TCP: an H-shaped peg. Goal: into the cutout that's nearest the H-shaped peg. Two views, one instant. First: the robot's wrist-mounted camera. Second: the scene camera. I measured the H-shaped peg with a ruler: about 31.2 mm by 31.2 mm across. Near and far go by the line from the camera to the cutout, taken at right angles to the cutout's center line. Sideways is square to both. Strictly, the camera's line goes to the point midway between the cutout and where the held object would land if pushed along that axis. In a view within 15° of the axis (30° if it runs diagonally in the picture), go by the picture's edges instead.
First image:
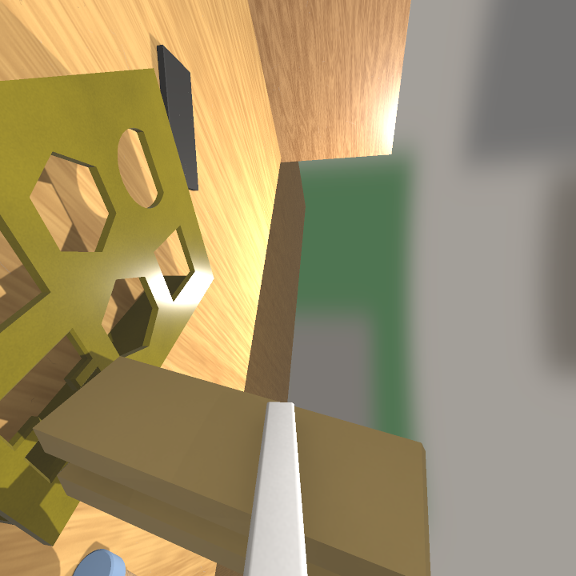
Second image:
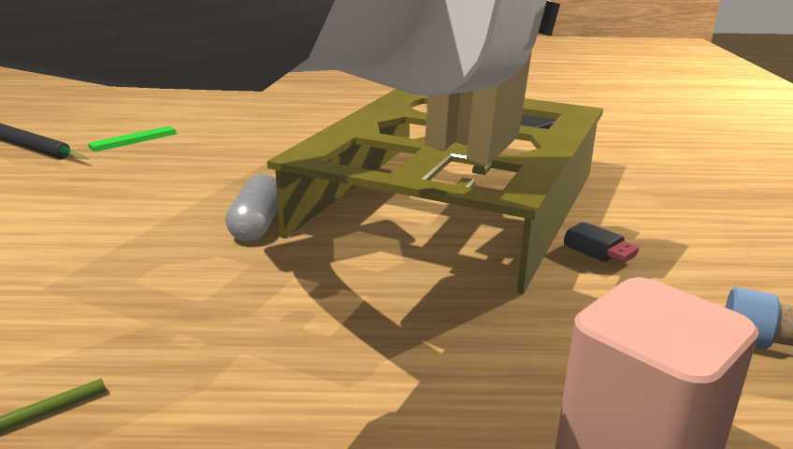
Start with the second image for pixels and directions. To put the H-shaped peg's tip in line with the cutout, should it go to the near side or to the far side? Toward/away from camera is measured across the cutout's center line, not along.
Far side
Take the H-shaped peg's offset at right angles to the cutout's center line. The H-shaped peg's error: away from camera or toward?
Toward the camera.
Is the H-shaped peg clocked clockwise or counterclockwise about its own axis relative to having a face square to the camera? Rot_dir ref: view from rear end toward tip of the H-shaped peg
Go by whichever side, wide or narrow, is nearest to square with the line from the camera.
Clockwise
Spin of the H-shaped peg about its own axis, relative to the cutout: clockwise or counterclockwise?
Clockwise
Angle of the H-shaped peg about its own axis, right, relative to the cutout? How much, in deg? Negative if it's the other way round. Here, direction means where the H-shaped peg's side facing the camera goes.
-8
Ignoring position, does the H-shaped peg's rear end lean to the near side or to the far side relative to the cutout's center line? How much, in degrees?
Near side, 11°
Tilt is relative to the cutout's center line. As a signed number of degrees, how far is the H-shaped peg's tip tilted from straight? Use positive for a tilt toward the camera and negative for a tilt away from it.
-11°
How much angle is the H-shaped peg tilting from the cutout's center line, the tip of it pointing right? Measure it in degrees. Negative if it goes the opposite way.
-2
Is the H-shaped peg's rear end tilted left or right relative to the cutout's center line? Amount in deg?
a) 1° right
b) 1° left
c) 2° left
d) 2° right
d
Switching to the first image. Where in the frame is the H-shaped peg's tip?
(91, 420)
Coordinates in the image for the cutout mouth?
(62, 402)
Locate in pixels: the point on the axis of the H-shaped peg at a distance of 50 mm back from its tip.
(227, 470)
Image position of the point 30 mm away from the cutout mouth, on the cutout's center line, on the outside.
(137, 408)
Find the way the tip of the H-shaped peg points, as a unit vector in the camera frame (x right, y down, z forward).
[-0.95, -0.18, 0.27]
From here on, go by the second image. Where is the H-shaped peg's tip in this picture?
(472, 142)
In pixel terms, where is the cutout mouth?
(473, 171)
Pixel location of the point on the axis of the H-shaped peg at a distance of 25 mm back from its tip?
(477, 91)
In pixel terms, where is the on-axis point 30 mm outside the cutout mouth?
(478, 109)
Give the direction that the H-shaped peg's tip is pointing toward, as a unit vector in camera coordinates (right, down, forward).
[-0.03, 0.79, 0.61]
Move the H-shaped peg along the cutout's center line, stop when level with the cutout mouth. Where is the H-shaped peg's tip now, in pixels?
(469, 175)
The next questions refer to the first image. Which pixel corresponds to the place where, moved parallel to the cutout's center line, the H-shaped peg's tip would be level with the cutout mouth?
(50, 417)
